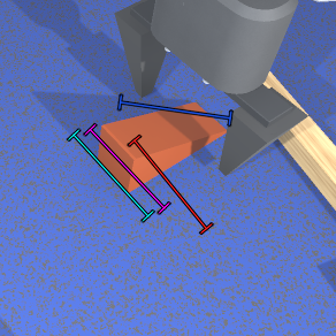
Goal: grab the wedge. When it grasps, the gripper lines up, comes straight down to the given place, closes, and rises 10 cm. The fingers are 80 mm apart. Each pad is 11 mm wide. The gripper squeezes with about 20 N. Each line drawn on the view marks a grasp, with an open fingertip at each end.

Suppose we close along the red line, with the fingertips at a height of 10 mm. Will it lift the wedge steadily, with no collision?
No.
